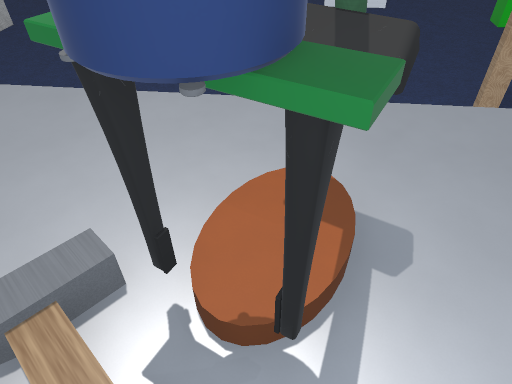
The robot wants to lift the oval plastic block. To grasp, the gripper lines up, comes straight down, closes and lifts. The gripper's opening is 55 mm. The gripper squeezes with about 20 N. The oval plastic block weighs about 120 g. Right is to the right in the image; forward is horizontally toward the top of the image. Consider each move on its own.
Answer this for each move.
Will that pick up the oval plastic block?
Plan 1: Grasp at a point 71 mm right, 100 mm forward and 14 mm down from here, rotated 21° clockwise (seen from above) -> No.
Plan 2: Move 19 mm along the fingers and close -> No.
